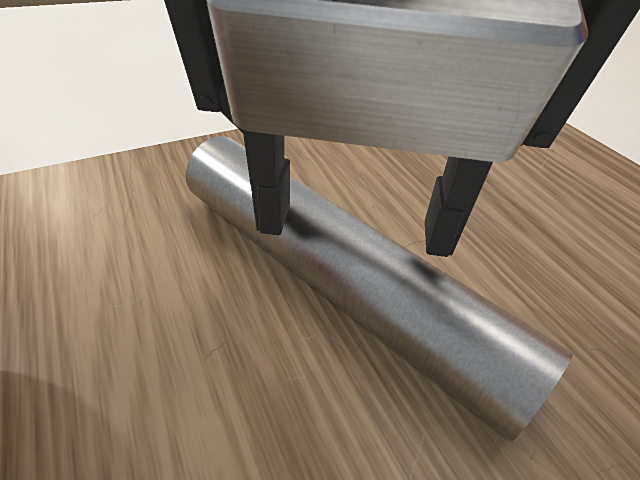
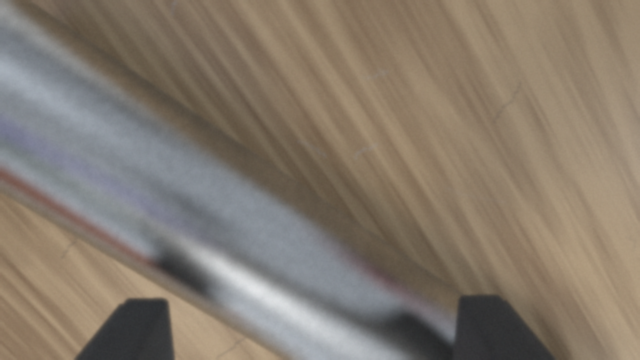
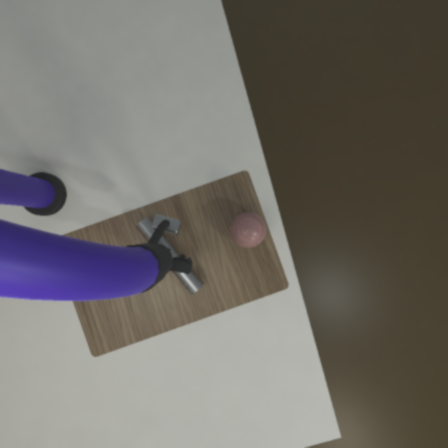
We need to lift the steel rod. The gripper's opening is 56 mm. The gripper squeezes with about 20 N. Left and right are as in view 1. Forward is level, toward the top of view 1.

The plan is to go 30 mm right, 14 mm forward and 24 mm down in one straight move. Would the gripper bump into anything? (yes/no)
yes
